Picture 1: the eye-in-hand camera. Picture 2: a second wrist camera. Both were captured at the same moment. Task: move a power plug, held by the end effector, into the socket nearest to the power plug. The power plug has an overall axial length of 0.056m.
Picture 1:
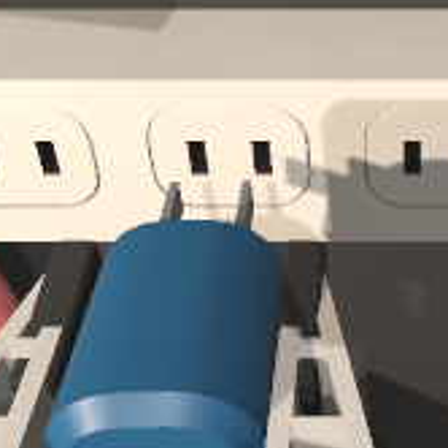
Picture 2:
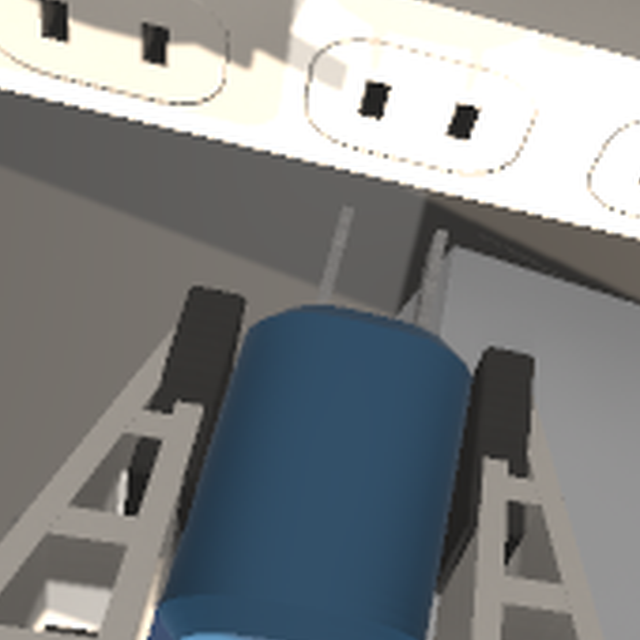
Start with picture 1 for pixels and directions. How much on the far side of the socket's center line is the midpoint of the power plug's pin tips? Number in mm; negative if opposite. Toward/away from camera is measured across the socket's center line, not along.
-4.5

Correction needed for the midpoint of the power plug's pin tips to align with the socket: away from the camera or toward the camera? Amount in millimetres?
4.5 mm away

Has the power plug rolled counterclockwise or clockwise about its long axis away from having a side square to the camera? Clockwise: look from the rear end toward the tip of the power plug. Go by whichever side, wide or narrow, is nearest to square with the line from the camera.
counterclockwise

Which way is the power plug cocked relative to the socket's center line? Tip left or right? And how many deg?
2° left

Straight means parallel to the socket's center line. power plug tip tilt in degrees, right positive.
-2

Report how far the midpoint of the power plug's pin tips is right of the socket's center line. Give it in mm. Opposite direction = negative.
-1.4

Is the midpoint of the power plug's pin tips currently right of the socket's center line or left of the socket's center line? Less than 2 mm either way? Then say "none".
none

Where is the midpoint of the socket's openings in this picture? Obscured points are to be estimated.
(230, 158)

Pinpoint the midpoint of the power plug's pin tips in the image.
(212, 194)

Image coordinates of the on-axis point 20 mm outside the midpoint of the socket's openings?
(212, 225)

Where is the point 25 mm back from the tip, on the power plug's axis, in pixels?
(191, 295)

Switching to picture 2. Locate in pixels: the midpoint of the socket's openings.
(419, 111)

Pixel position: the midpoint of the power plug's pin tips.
(392, 228)

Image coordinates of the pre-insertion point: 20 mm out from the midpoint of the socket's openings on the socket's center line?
(395, 229)

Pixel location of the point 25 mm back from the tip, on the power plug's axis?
(351, 397)

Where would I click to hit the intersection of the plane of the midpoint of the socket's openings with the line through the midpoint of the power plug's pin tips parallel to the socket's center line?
(412, 130)

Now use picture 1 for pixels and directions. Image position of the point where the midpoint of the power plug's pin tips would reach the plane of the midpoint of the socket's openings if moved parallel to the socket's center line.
(227, 138)
